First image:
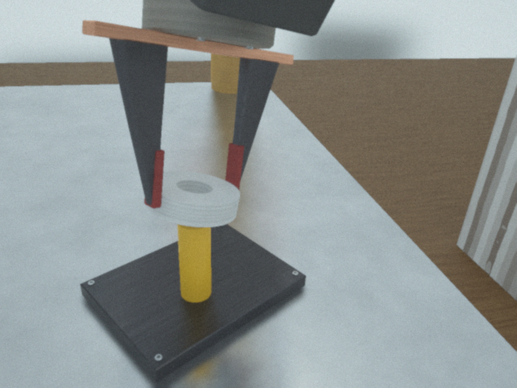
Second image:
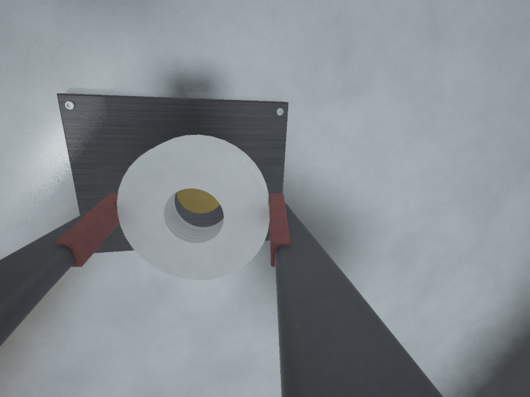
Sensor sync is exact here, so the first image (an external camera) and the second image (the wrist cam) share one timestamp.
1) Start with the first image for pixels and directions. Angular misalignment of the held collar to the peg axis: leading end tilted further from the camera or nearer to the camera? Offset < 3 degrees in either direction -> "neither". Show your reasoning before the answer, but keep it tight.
Leading end at (191, 207)
10 mm back along its center line: (193, 191)
If it were straight, that would be at (190, 192)
The difference has a component of 1.1 px further from the camera
At about 0.83 px/mm, that's 1.1 / 0.83 = 1.3 mm
Its rear end leans asin(1.3 / 10) = 7° that way, so its leading end points nearer to the camera
Final answer: Nearer

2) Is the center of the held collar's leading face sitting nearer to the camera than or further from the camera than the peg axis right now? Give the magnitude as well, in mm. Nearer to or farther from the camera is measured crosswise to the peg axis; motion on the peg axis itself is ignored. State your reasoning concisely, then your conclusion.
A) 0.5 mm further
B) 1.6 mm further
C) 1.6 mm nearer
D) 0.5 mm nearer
The first image: leading end at (191, 207), peg at (193, 220)
The second image: leading end at (201, 203), peg at (201, 191)
Let g be the gap along the axis, d the offset away from the first image's camera, and s the offset to the right in the first image
s ≈ -1.2 mm
In the first image it looks 7.8 mm out along the axis: 0.84 g + 0.53 d = 7.8
In the second image it looks 0.0 mm across the axis (right is positive): -0.59 d - 0.81 s = 0.0
Solving: g = 8.2 mm, d = 1.6 mm
Final answer: B

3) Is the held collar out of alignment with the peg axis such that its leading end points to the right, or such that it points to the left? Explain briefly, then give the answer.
Leading end at (191, 207)
10 mm back along its center line: (193, 191)
If it were straight, that would be at (190, 192)
The difference has a component of 3.0 px to the right
At about 1.74 px/mm, that's 3.0 / 1.74 = 1.7 mm
Its rear end leans asin(1.7 / 10) = 10° that way, so its leading end points to the left
Final answer: Left

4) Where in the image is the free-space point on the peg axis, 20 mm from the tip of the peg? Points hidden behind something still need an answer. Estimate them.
(192, 191)

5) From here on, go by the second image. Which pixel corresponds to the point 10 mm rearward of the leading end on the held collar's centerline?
(195, 213)

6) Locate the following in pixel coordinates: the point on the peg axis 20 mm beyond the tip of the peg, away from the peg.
(201, 209)

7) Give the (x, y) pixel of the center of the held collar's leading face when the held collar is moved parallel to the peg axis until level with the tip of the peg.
(201, 196)

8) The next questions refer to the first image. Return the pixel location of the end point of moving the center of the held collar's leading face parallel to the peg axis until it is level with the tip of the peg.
(191, 219)
